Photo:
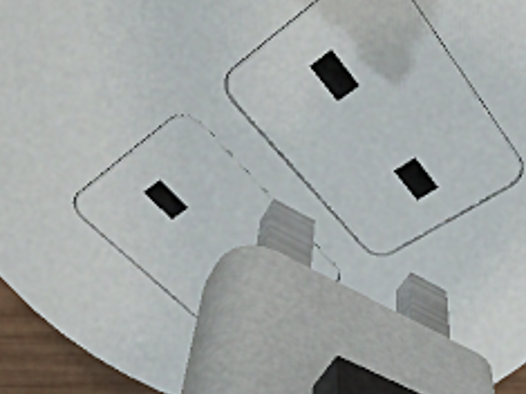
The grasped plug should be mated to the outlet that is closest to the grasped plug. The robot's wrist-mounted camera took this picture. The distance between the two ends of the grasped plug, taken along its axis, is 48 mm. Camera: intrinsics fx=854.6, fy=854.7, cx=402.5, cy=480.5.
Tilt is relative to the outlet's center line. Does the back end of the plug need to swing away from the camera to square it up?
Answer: Yes

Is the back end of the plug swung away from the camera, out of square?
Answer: No

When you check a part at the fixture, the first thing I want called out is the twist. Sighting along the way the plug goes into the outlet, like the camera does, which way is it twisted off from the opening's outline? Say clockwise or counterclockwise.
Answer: counterclockwise

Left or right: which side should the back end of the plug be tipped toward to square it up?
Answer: Left

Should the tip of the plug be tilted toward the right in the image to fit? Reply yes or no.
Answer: yes

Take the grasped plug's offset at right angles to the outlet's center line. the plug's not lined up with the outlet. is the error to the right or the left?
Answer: to the right

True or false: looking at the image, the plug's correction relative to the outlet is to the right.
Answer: False

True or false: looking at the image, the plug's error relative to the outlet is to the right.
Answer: True
